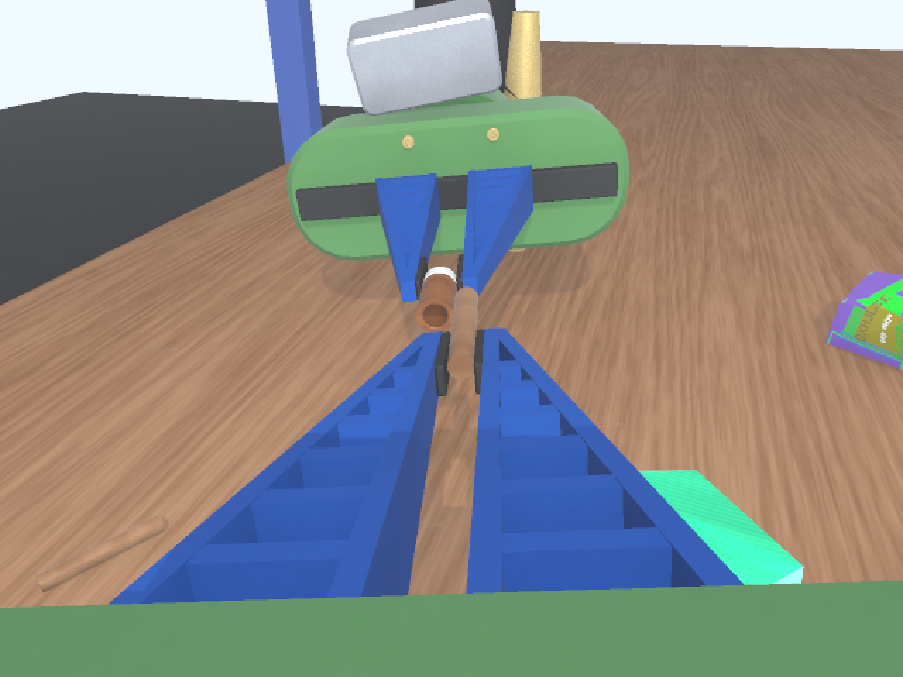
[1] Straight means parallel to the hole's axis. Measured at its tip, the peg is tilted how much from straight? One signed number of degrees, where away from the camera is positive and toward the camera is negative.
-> +2°
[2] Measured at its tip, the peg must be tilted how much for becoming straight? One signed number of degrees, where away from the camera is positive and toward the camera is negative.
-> -2°
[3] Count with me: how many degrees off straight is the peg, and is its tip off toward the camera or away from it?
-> 2 degrees, away from the camera.
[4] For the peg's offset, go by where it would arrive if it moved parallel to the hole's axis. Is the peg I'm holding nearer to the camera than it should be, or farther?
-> It's nearer than it should be.
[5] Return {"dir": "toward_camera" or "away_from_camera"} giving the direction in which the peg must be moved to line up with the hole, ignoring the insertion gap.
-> {"dir": "away_from_camera"}
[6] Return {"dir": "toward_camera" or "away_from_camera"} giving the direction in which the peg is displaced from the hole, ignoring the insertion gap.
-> {"dir": "toward_camera"}
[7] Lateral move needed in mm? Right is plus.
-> -7 mm
